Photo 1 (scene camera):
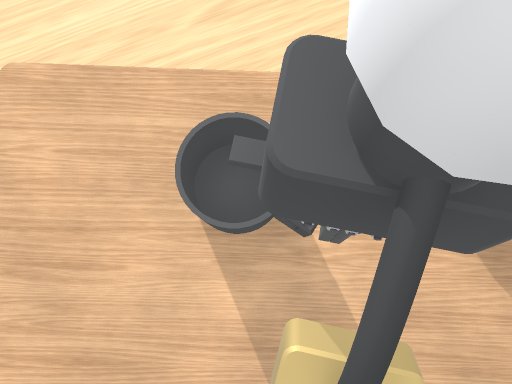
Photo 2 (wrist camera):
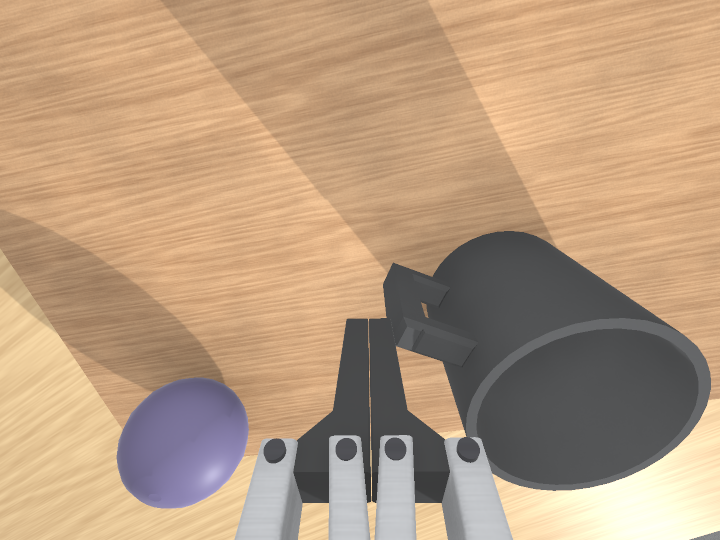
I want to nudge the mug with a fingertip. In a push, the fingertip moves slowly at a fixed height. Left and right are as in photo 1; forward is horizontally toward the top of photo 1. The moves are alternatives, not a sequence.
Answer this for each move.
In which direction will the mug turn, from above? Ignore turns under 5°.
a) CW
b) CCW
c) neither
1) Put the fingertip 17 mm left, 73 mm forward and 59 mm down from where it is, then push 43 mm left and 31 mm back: b
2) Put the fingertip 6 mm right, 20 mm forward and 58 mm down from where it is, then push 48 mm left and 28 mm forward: b
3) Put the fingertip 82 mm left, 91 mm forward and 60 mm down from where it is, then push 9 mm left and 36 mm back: b
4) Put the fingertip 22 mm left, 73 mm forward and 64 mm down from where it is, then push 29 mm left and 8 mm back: b
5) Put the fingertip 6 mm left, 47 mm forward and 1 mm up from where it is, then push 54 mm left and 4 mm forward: b
